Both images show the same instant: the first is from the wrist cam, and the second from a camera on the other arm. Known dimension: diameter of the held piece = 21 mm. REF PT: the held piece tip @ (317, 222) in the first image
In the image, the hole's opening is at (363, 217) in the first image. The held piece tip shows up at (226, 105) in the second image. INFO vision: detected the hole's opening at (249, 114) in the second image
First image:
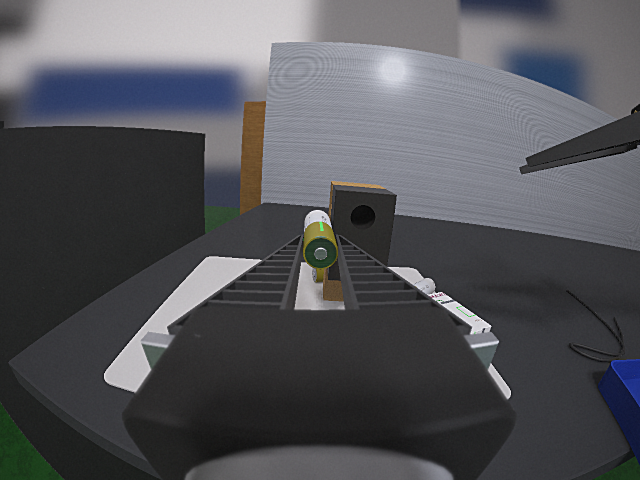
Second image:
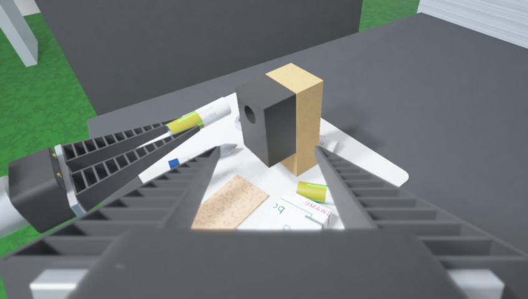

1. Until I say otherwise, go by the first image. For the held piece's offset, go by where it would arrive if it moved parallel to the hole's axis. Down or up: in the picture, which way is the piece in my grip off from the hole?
down
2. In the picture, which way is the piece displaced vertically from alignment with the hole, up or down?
Down
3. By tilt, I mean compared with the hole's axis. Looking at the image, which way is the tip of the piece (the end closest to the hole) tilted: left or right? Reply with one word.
left
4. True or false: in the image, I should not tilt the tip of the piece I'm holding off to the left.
True
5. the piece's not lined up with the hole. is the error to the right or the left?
to the left
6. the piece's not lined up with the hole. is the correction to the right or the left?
to the right
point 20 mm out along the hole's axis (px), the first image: (366, 222)
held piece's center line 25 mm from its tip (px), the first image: (318, 231)
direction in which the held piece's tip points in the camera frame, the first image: [-0.04, -0.32, 0.95]
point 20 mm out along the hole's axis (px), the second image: (233, 122)
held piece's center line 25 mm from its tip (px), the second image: (207, 115)
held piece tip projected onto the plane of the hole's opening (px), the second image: (231, 103)
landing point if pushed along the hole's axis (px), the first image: (317, 220)
